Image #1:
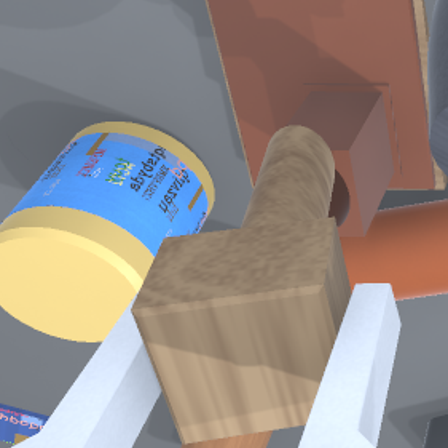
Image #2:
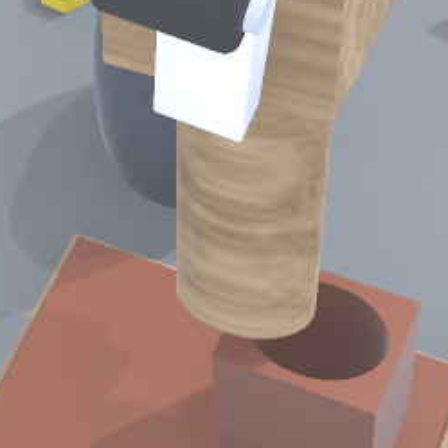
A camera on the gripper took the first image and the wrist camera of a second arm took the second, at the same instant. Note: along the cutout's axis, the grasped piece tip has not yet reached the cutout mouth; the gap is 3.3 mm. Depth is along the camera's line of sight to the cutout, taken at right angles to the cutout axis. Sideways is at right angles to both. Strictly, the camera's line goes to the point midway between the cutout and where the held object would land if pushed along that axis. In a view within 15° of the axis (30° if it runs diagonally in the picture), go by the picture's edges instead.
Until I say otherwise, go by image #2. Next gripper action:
Tilt the grasped piece's rear end 3 degrees left and 11 degrees toward the camera, pivoting on its tip. Move the grasped piece 10.9 mm right and 3.3 mm toward the camera. Then slide it straight in.
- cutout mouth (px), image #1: (317, 194)
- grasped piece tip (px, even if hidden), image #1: (301, 163)
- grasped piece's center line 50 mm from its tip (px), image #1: (273, 277)
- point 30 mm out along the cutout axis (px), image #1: (278, 262)
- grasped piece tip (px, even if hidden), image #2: (245, 300)
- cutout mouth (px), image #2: (316, 329)
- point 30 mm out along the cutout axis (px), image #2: (318, 223)
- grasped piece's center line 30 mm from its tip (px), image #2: (251, 159)
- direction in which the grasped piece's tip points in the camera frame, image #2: [0.02, 0.70, 0.71]
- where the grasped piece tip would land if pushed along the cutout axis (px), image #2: (245, 311)
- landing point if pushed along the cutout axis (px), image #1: (305, 156)
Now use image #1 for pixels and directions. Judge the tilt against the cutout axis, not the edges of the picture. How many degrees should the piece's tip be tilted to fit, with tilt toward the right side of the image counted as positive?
9°
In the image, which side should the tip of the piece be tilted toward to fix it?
Right
